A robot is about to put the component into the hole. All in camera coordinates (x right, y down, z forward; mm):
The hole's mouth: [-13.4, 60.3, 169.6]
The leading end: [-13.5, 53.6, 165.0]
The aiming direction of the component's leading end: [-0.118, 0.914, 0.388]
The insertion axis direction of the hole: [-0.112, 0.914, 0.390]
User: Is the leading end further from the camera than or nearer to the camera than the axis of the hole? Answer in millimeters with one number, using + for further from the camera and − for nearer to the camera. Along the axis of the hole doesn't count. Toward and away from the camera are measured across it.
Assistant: -1.5
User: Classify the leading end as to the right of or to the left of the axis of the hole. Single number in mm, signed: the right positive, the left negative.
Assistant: -1.0
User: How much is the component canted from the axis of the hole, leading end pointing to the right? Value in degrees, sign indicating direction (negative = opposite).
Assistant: -0.4
